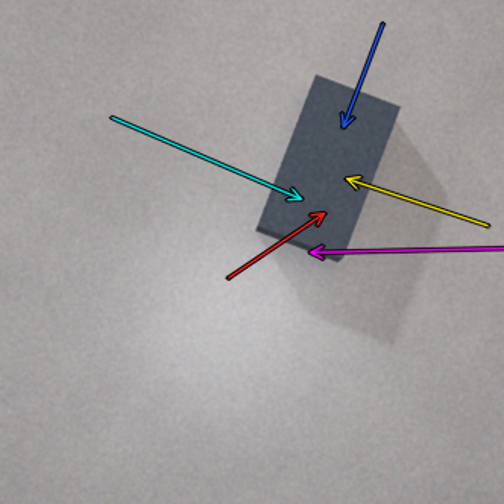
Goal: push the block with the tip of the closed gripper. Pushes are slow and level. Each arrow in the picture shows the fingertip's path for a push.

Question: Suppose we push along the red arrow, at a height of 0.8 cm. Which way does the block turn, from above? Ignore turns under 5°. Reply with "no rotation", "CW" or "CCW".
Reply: CCW
